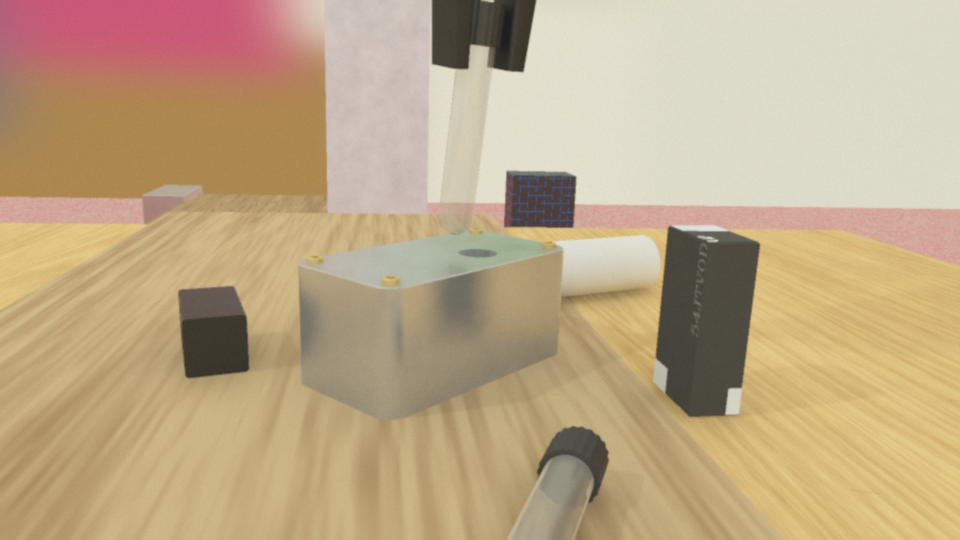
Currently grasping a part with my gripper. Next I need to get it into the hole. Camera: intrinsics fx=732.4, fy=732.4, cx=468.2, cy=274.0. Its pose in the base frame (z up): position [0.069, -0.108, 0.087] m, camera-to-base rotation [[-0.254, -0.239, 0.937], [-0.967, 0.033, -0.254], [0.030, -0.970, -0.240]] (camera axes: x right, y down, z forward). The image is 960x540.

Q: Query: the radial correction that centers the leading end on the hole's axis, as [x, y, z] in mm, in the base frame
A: [-4.3, -7.1, 0.0]
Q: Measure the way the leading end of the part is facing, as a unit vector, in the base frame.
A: [0.07, 0.08, -0.99]
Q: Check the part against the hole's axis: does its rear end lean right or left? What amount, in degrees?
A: 5.6° right
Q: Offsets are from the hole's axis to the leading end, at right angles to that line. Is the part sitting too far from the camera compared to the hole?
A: Yes
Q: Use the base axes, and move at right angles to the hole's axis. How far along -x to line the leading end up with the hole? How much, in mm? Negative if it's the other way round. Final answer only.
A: 4.3
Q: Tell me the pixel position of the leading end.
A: [453, 233]
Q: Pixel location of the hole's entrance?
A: [477, 253]
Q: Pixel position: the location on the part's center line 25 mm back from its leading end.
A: [463, 156]
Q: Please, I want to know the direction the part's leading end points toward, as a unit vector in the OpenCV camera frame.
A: [-0.13, 0.95, 0.28]
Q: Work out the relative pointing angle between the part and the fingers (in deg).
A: 3.8
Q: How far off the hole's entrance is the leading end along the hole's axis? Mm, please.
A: 5.6 mm
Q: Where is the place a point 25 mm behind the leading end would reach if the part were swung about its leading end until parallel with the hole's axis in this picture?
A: [455, 155]
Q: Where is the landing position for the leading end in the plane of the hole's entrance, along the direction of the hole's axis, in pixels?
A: [453, 250]
